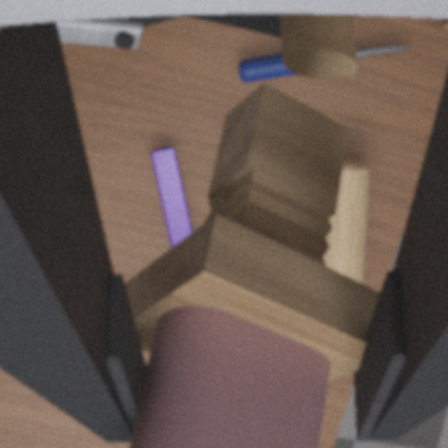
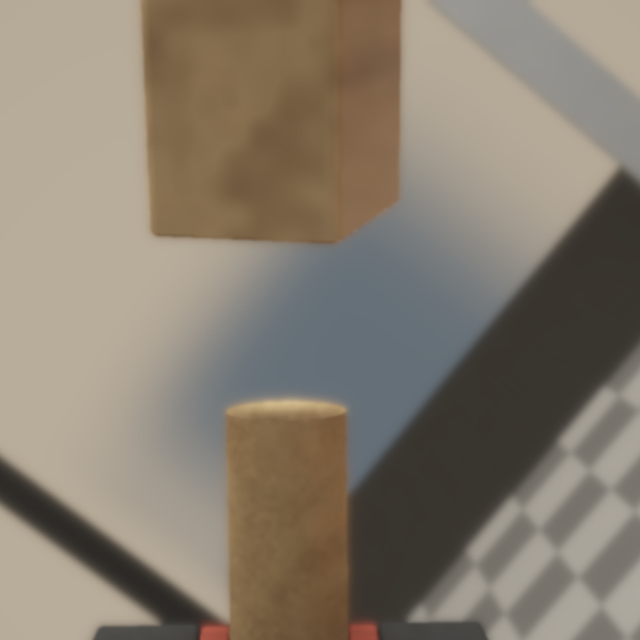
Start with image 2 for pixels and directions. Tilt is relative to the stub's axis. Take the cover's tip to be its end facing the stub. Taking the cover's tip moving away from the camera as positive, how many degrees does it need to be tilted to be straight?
-11°
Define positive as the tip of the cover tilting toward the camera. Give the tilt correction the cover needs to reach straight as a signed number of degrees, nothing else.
11
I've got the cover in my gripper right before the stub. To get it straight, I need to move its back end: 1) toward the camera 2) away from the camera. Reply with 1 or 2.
2
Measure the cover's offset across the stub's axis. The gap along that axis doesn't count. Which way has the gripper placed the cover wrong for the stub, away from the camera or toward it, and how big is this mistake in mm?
Toward the camera, 7 mm.
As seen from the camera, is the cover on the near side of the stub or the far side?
near
